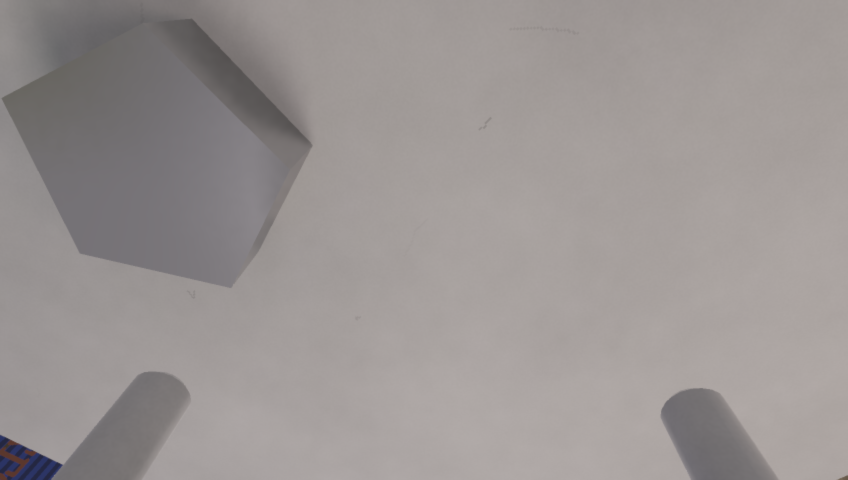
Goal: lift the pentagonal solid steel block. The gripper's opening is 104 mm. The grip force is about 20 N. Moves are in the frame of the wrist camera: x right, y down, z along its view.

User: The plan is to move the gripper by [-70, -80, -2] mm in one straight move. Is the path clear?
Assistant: Yes
